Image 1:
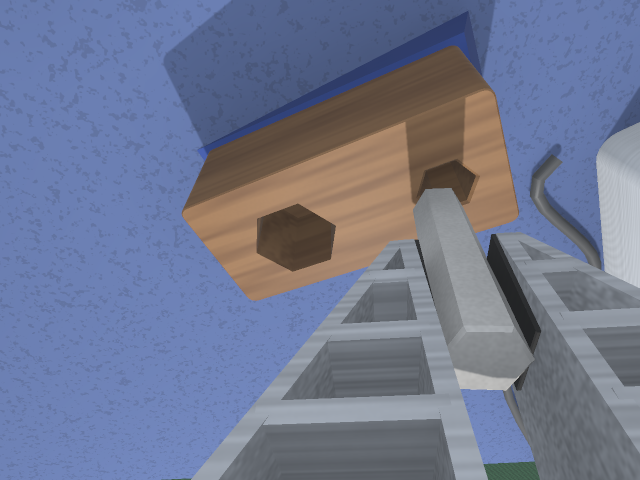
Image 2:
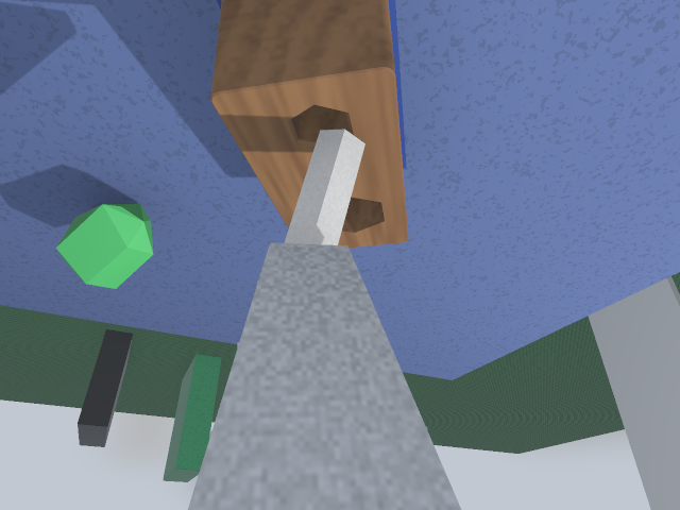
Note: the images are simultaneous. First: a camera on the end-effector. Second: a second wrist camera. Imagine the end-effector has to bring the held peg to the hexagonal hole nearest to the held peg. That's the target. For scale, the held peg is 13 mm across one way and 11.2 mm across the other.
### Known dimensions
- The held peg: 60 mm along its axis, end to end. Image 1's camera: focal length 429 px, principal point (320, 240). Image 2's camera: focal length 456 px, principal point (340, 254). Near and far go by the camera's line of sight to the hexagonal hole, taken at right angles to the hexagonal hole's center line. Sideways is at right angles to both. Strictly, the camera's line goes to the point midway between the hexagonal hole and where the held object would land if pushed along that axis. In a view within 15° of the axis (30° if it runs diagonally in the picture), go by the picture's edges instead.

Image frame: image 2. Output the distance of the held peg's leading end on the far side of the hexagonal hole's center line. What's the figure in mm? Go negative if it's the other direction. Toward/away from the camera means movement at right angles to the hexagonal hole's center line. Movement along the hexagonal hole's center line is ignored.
3.3
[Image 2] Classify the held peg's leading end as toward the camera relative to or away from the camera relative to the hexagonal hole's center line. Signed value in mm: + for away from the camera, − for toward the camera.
3.3
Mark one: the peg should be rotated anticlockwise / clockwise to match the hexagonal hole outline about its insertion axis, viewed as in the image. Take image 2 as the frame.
anticlockwise
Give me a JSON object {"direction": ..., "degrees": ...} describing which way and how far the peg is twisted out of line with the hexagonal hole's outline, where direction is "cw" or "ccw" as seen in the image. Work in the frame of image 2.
{"direction": "cw", "degrees": 18}
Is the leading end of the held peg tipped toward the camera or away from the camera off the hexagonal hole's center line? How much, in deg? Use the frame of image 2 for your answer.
toward, 3 degrees
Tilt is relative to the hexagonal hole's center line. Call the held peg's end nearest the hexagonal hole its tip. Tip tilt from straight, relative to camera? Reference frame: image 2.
3° toward the camera.
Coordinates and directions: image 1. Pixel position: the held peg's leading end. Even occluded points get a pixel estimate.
(437, 208)
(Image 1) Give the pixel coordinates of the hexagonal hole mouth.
(447, 187)
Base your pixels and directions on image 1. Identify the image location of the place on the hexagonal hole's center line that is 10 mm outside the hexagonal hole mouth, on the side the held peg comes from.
(456, 209)
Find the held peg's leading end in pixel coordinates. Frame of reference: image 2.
(341, 142)
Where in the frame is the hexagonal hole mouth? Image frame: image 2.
(321, 128)
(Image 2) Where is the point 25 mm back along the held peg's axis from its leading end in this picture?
(314, 233)
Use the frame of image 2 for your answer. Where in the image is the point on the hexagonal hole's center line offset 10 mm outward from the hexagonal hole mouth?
(321, 163)
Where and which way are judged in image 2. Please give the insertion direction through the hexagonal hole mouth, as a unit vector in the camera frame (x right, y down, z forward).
[-0.03, -0.92, 0.40]
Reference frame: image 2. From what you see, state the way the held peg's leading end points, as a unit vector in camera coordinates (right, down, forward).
[0.24, -0.91, 0.35]
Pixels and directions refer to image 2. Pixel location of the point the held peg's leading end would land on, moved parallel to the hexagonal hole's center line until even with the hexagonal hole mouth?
(341, 136)
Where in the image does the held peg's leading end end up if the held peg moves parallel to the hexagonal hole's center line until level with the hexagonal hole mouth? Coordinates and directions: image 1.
(436, 204)
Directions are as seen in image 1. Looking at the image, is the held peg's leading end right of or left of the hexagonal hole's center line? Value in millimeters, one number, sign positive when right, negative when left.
-4.1
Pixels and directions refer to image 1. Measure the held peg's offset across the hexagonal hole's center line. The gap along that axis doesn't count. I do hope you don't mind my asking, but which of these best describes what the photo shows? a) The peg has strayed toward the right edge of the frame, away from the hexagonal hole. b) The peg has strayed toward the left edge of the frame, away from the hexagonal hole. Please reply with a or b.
b
